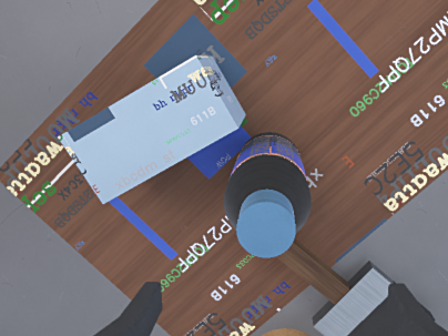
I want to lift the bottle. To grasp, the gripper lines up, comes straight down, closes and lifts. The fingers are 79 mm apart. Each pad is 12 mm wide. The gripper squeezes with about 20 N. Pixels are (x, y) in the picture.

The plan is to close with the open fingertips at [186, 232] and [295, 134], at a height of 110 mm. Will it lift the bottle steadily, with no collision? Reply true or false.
false
